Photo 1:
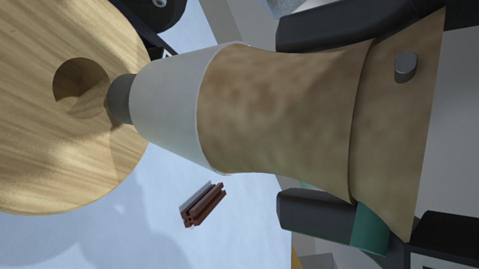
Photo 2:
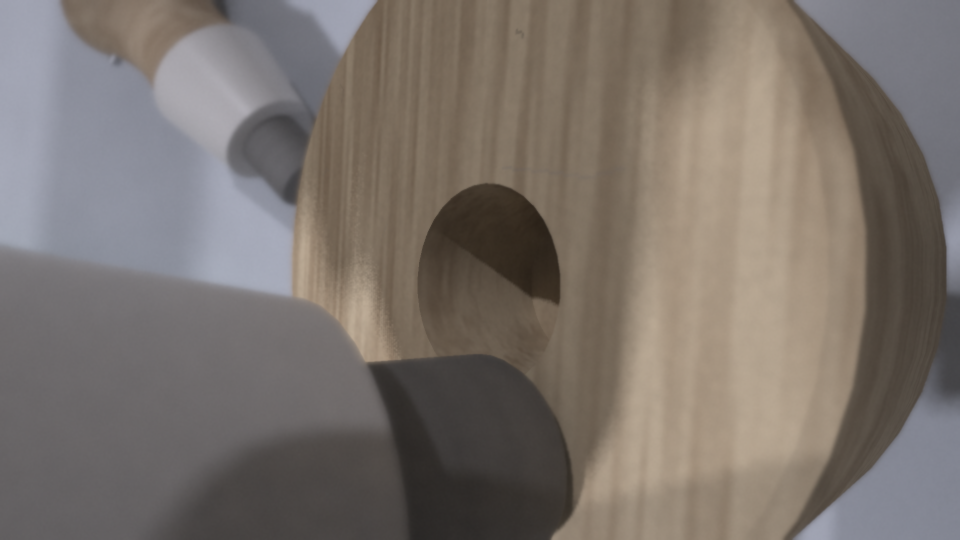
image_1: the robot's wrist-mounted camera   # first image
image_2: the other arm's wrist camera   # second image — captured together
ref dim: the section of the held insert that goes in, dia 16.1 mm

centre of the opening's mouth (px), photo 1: [84, 88]
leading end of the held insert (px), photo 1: [128, 99]
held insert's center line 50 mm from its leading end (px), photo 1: [268, 113]
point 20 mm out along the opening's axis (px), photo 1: [133, 91]
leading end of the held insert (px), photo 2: [491, 456]
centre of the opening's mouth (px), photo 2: [480, 285]
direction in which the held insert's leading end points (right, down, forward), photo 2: [0.74, 0.04, 0.67]
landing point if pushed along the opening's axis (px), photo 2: [506, 451]
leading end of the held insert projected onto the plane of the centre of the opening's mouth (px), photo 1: [125, 98]
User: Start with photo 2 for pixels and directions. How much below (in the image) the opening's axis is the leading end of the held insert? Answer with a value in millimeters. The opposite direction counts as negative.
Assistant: +13.7
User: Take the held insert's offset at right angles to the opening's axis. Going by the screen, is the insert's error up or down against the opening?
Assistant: The error is down on the screen.
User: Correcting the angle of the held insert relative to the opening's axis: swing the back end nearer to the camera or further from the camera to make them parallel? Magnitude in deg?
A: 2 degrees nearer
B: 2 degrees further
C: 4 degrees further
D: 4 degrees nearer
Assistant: A
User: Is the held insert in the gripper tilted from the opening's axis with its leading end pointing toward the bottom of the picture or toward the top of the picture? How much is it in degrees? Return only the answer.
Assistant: down, 2 degrees
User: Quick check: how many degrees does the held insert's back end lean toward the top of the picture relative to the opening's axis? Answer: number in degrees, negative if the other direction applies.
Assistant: +2
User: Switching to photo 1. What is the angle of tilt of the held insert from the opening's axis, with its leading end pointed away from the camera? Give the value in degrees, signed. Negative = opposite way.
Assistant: +2
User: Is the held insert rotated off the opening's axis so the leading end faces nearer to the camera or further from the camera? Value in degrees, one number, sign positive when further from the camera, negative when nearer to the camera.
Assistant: +2
